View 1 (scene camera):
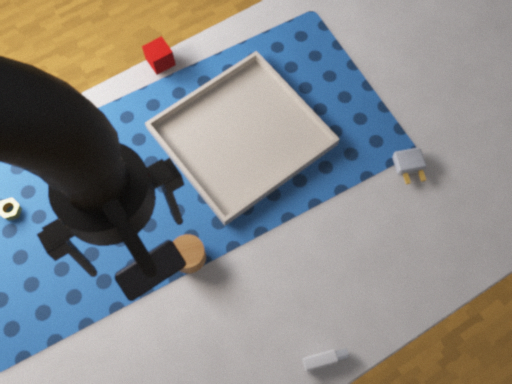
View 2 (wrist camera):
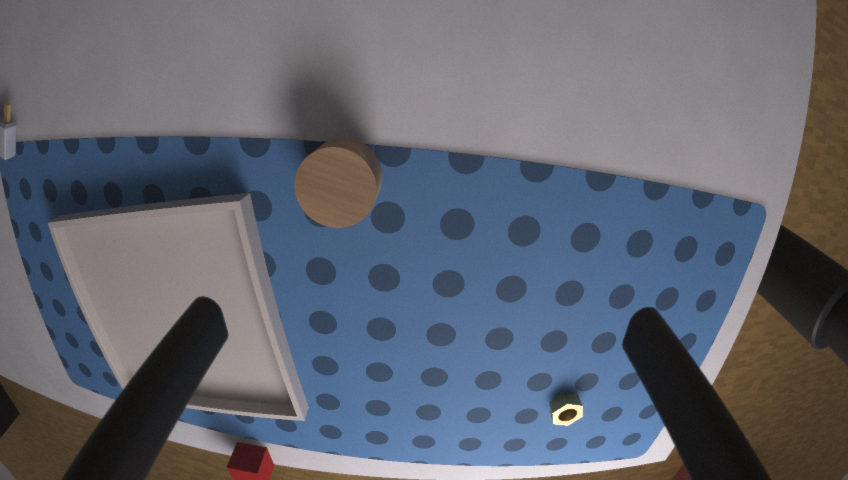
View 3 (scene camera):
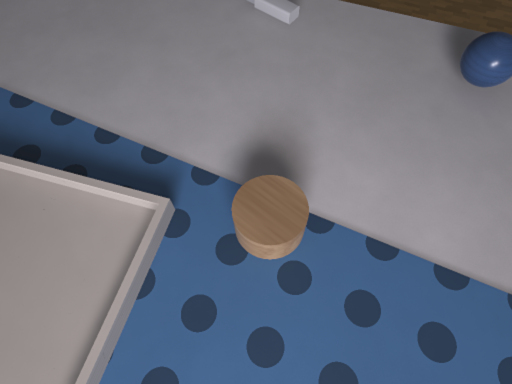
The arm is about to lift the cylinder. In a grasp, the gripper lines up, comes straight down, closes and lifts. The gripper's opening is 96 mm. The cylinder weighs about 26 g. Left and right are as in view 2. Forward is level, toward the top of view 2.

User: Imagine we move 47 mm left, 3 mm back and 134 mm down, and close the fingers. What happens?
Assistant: It's held firmly, and lifts cleanly.

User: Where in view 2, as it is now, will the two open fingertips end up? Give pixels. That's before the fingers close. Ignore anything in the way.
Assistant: (259, 179) and (431, 179)
